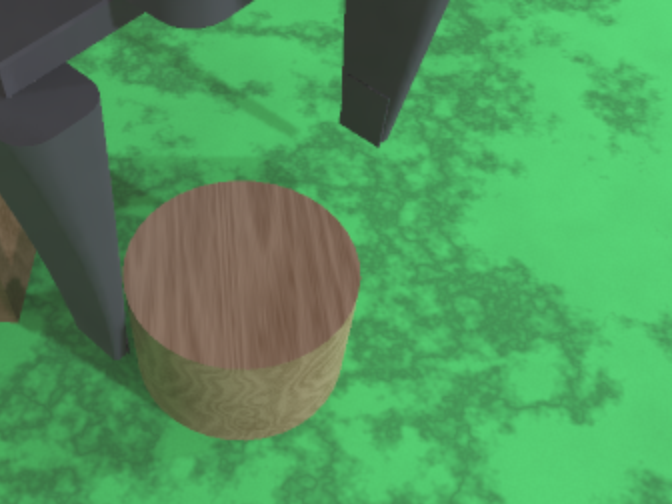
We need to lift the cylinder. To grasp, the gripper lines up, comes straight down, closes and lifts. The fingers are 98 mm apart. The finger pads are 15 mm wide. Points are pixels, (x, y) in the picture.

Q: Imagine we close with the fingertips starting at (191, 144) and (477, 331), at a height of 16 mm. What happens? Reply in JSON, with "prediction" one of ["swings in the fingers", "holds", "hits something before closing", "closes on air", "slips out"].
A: {"prediction": "slips out"}
